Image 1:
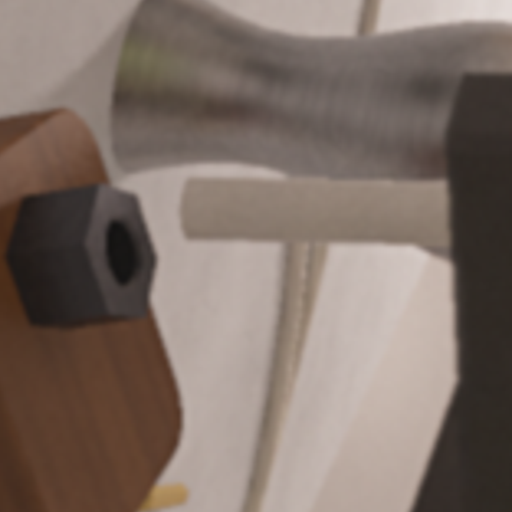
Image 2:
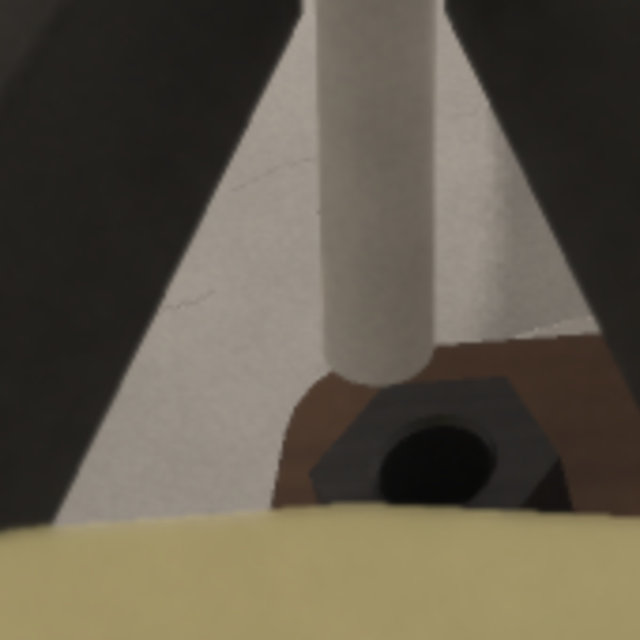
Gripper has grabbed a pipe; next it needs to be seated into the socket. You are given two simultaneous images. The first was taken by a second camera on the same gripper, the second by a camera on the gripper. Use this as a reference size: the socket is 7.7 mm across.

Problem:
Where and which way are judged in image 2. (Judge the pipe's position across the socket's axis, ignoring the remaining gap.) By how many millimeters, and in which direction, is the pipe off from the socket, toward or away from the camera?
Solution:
4.4 mm away from the camera
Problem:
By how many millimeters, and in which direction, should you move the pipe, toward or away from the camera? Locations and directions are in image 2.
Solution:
4.4 mm toward the camera
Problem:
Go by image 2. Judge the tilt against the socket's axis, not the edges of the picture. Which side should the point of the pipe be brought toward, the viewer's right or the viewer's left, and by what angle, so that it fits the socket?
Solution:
The viewer's right, 12°
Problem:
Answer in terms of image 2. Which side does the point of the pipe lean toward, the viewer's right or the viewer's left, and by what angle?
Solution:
The viewer's left, 12°
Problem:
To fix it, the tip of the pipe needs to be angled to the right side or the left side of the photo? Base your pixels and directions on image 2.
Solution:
It needs to be angled to the right side.
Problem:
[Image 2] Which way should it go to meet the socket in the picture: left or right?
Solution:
Right
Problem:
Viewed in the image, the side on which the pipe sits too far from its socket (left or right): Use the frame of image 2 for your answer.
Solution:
Left
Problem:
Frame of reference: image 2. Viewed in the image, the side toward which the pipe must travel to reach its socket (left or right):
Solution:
Right
